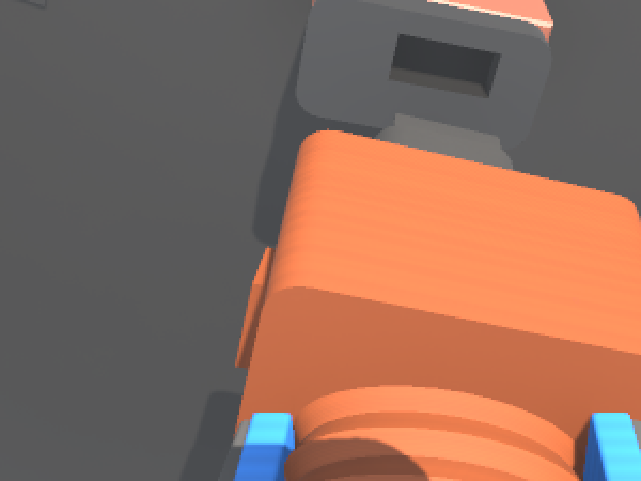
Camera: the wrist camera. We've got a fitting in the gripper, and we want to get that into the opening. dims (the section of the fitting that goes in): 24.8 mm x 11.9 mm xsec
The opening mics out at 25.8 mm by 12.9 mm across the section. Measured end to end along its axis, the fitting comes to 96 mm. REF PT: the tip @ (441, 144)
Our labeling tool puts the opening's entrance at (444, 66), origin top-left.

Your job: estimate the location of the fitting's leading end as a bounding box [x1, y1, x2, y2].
[386, 113, 496, 175]

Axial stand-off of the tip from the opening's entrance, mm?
14.3 mm

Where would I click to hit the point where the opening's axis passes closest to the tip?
(446, 95)

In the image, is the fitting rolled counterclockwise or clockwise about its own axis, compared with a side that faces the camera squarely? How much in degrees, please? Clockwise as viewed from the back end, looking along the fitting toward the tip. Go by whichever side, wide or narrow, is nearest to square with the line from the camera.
15 deg clockwise

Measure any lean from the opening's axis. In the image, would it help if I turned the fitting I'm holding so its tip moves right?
No

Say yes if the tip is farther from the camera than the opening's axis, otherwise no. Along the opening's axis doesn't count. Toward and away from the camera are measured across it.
yes

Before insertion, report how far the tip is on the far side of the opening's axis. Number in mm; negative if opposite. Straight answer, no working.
+13.1

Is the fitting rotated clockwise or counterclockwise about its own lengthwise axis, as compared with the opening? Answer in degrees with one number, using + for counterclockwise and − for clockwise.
-2

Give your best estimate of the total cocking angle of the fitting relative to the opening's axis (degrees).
2
